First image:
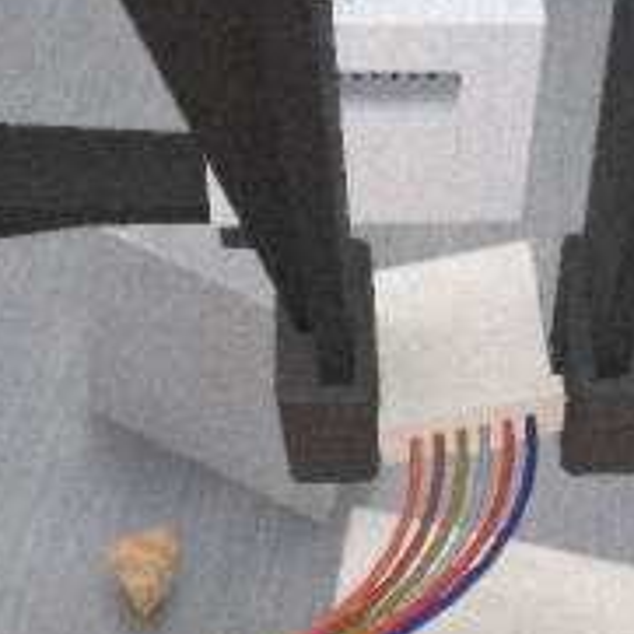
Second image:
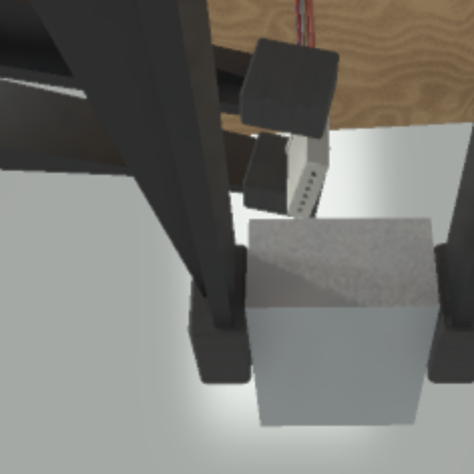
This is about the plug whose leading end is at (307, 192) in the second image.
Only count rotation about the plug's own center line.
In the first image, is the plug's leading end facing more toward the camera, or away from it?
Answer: Away
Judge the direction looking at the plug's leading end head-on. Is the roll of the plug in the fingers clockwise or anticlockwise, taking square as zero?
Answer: Clockwise
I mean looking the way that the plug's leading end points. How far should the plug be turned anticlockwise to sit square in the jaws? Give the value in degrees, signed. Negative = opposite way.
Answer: -12
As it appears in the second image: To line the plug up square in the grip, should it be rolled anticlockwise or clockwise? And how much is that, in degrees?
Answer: Anticlockwise, 12 deg
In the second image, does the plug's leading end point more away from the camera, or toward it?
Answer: Toward
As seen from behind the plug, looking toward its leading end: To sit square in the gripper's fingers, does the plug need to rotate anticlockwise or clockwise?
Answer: Clockwise
